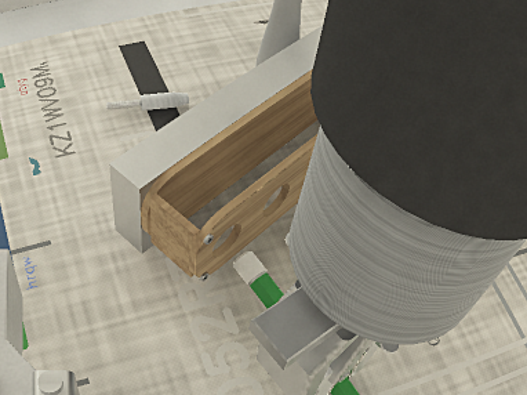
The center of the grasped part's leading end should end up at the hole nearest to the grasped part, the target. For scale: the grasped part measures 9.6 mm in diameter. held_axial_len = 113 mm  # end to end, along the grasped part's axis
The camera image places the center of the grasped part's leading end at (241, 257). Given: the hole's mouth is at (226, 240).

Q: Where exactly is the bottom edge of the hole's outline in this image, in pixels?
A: (213, 256)

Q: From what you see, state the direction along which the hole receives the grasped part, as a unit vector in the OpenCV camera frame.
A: [-0.68, -0.64, 0.37]

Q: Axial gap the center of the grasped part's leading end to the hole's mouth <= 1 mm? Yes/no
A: no

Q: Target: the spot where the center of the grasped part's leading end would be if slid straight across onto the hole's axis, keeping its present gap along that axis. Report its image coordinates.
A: (243, 255)

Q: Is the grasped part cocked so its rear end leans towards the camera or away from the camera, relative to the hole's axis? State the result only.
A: away

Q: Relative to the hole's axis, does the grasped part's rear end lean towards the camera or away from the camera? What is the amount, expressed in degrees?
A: 5° away

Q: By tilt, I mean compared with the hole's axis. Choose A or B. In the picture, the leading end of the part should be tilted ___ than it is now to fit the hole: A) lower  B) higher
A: A

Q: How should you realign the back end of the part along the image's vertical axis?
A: Tilt it up
